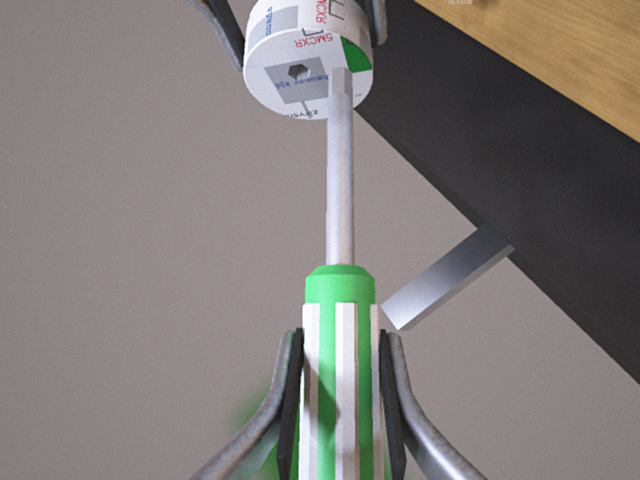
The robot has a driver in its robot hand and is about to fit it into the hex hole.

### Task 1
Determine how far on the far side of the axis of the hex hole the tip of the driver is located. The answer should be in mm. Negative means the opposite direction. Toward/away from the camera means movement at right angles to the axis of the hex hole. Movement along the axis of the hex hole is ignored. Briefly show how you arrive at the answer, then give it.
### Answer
Tip at [340, 73], hex hole at [299, 72]
Gap along the axis ≈ 6.6 mm
Pushed straight in, it lands at [340, 56]
Its miss has a component of 17.0 px towards the camera
Scale that way ≈ 2.21 px/mm
Offset = 17.0 / 2.21 = 7.7 mm
Answer: -7.7
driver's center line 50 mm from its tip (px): [340, 223]
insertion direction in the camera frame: [0.02, -0.97, 0.24]
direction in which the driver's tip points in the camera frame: [0.02, -0.97, 0.24]
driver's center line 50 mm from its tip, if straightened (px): [340, 223]
